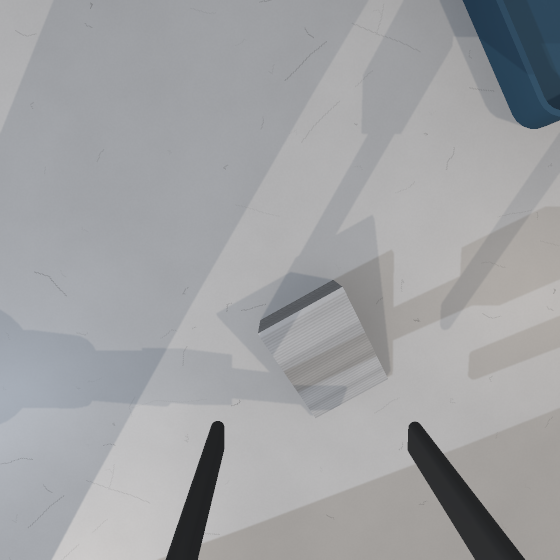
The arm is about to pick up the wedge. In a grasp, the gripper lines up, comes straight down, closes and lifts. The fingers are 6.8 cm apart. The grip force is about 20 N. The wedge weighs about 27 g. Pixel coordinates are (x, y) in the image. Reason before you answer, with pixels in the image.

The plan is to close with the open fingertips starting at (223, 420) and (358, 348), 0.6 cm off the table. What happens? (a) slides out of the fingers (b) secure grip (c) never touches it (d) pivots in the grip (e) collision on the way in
Way in: a finger hits the wedge at (361, 340).
Answer: e
